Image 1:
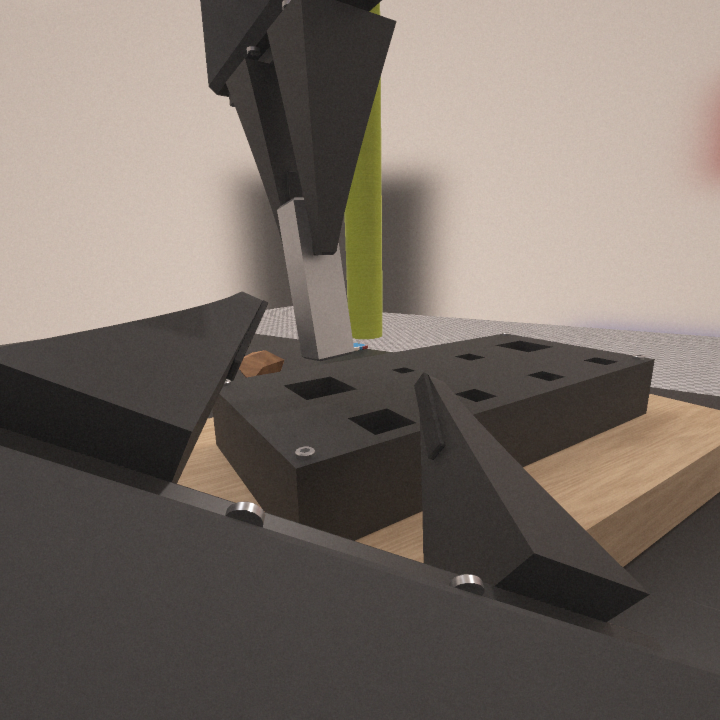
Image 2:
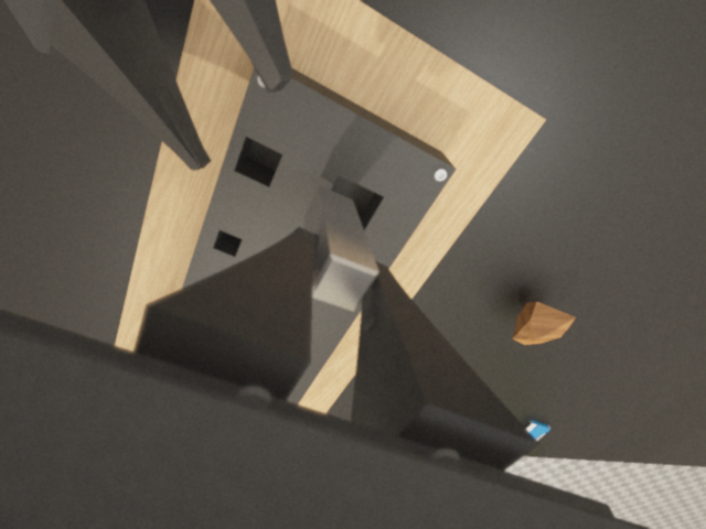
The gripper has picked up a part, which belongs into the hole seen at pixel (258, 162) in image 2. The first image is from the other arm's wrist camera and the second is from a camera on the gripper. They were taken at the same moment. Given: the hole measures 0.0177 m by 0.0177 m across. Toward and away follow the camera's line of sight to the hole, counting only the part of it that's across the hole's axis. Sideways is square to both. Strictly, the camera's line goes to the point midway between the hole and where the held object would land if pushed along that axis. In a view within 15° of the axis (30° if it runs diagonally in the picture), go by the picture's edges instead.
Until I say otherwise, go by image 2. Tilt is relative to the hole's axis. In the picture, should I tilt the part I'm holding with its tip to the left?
No

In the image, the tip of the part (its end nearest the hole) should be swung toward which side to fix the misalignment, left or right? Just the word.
right

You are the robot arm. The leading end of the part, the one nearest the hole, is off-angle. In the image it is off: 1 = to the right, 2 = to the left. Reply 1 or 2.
2

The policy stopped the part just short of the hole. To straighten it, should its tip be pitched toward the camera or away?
Its tip should be pitched toward the camera.

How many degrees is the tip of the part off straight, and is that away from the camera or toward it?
4°, away from the camera

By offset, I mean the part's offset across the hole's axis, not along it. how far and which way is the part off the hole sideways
36.0 mm right

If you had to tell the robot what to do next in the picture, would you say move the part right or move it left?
I'd say move it left.
